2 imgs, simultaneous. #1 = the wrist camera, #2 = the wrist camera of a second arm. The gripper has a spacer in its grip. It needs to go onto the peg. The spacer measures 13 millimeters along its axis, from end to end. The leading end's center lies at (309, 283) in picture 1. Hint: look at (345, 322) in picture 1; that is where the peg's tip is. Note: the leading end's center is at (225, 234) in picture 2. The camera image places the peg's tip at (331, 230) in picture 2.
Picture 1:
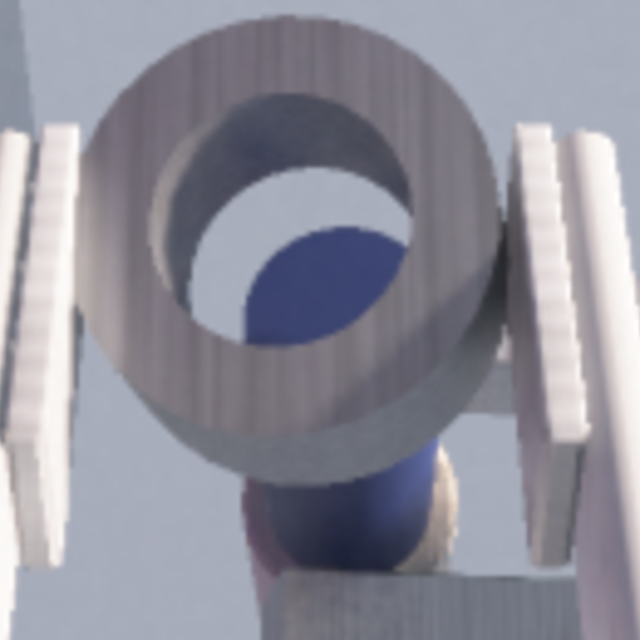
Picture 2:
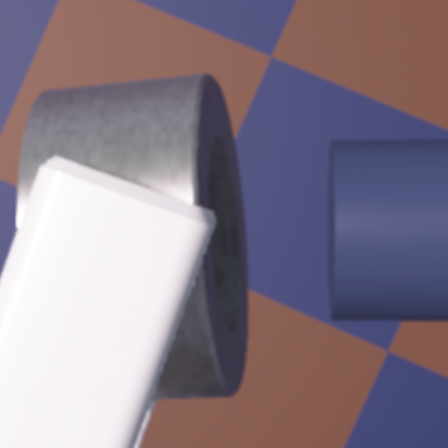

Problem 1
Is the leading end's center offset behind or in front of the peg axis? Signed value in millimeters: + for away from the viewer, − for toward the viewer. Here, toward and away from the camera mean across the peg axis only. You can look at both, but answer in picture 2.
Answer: 2
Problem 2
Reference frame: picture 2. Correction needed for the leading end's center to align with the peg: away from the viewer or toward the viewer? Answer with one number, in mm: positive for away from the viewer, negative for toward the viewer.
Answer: -2
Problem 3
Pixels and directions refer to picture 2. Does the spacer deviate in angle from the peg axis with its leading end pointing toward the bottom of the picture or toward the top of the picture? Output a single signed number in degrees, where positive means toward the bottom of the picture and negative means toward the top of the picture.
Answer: -4
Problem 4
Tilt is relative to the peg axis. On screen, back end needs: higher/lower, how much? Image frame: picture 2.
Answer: Higher, 4°
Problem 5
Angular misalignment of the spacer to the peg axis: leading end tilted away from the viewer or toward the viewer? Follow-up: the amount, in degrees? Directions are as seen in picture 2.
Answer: Toward, 6°
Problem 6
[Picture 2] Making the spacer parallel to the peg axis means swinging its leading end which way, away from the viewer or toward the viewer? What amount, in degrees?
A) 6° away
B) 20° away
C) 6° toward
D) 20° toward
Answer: A
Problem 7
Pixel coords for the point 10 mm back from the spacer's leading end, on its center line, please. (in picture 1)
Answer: (287, 233)
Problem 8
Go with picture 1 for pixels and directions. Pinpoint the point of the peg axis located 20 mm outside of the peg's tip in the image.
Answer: (342, 201)
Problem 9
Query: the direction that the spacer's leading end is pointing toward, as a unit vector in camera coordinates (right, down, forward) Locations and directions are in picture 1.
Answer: [0.14, 0.44, 0.89]
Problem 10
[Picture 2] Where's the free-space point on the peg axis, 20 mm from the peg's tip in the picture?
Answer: (66, 230)
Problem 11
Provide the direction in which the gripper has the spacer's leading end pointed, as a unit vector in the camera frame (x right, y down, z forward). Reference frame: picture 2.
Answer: [0.96, -0.07, -0.28]
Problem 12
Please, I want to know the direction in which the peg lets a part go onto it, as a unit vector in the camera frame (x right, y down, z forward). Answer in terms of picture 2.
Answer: [0.98, 0.00, -0.17]
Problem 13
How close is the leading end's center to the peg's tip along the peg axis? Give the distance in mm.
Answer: 8 mm
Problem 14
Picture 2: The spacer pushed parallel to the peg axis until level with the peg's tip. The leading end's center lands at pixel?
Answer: (330, 234)
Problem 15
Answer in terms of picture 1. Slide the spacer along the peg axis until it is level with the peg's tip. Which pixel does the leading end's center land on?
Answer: (312, 327)
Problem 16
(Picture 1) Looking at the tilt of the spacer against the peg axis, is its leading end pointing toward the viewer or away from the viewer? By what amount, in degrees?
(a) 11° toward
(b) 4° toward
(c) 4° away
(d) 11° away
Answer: c
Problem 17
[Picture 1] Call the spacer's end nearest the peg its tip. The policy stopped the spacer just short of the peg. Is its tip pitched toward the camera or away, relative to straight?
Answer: Its tip is pitched away from the camera.
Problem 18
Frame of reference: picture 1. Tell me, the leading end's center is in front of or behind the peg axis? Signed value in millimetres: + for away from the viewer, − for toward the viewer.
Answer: 0
